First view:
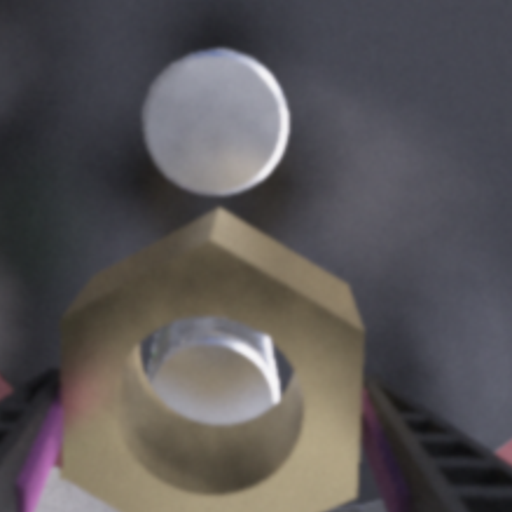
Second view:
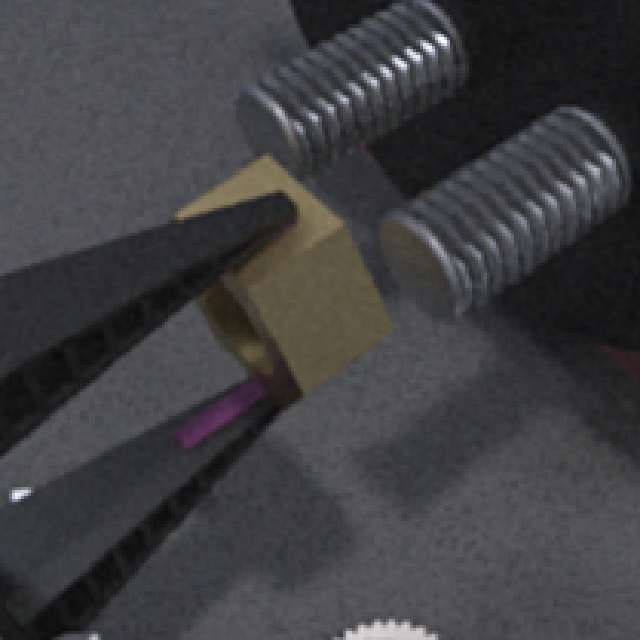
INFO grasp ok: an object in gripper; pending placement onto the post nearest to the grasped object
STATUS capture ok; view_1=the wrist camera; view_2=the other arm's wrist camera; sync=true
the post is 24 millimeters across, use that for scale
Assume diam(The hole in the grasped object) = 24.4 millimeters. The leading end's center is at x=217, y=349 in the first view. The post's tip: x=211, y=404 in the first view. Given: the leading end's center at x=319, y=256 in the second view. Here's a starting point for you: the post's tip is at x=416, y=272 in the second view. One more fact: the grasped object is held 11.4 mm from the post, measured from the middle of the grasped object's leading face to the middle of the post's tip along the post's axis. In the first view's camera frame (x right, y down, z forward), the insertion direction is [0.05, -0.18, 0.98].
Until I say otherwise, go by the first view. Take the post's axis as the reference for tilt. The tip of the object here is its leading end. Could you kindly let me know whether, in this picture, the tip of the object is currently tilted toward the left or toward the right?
The tip is tilted toward the right.
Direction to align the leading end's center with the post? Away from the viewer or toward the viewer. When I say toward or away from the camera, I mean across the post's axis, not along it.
away
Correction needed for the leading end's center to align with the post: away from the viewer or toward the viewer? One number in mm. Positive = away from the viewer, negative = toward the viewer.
14.2
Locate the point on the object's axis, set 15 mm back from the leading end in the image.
x=210, y=390
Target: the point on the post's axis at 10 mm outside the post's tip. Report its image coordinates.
x=211, y=431
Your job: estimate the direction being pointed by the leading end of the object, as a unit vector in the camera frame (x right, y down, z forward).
[0.11, -0.18, 0.98]
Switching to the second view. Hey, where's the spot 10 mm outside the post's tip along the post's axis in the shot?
x=374, y=300
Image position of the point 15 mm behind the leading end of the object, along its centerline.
x=254, y=301
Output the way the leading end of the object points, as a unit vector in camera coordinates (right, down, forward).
[0.76, -0.57, 0.31]
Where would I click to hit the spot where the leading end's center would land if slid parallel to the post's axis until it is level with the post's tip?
x=367, y=226
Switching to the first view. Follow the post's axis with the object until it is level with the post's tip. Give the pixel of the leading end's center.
x=217, y=324
